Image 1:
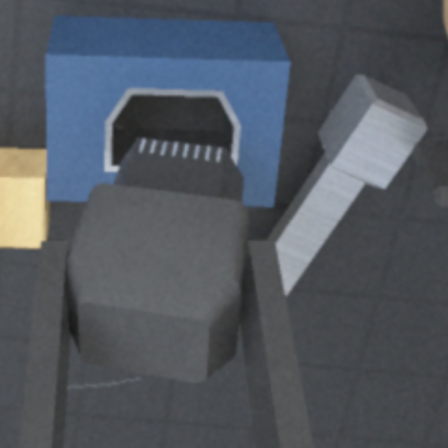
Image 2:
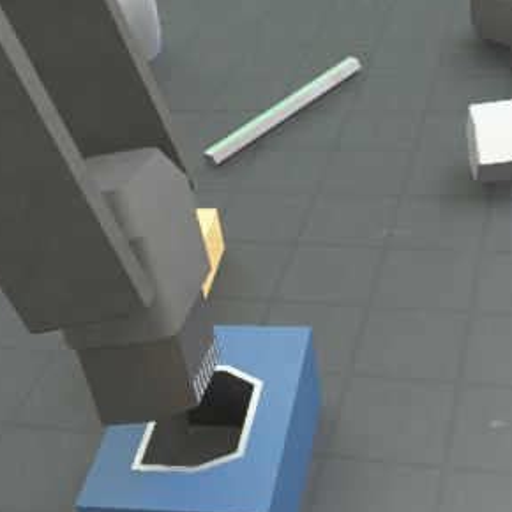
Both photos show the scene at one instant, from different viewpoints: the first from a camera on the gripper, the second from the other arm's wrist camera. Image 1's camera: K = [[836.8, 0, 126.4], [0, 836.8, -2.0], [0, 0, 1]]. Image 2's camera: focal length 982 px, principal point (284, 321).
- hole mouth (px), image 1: (172, 132)
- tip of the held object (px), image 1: (181, 175)
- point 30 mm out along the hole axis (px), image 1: (183, 235)
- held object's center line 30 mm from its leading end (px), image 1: (150, 309)
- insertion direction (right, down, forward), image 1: [0.00, -0.36, 0.93]
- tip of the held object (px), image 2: (167, 385)
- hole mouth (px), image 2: (202, 416)
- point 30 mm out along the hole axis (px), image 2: (164, 269)
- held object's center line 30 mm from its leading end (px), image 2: (114, 210)
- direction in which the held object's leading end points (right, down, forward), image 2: [0.20, 0.88, 0.44]
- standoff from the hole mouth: 8 mm
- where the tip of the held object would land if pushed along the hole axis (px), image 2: (177, 421)
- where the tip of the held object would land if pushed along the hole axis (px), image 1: (178, 151)
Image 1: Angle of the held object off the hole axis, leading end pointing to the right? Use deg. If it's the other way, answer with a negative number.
12
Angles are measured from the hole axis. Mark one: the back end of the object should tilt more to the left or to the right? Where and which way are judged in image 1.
right
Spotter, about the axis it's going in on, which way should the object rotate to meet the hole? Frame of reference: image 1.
Clockwise
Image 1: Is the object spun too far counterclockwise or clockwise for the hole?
Counterclockwise
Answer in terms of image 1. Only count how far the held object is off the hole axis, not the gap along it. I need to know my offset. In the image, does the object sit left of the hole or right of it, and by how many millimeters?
Right of it, 1 mm
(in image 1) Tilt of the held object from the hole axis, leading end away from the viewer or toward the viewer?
toward
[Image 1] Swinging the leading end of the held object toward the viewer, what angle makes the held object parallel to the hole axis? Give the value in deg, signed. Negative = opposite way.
-5
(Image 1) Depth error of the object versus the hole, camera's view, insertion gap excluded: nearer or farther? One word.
farther
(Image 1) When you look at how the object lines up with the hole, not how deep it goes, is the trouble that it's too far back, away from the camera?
Yes
